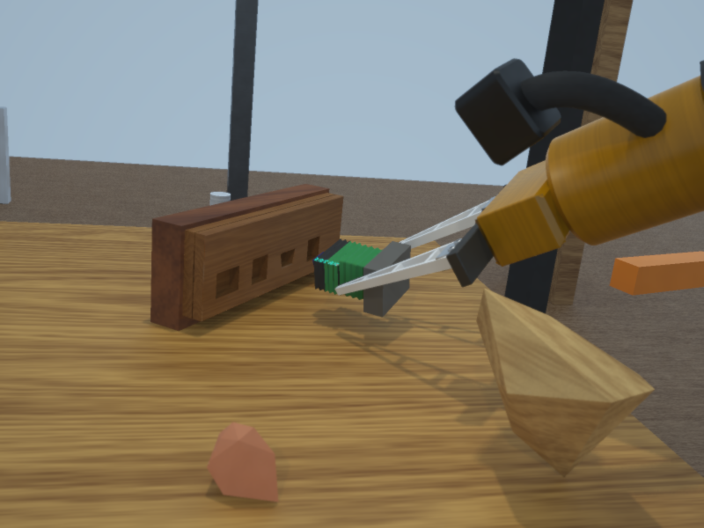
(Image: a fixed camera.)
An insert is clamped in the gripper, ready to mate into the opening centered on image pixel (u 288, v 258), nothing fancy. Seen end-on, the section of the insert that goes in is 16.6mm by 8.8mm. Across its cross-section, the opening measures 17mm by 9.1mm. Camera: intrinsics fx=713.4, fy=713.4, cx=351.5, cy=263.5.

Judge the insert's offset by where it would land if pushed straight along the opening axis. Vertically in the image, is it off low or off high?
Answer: High

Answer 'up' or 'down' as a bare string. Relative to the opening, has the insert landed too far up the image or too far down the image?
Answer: up

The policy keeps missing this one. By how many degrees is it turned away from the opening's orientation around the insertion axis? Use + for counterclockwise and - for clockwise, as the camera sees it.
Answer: 13°

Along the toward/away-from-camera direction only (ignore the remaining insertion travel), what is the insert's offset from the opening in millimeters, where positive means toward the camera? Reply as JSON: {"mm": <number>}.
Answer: {"mm": 12.8}

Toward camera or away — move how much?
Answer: 12.8 mm away from the camera.

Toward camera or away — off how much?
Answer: 12.8 mm toward the camera.
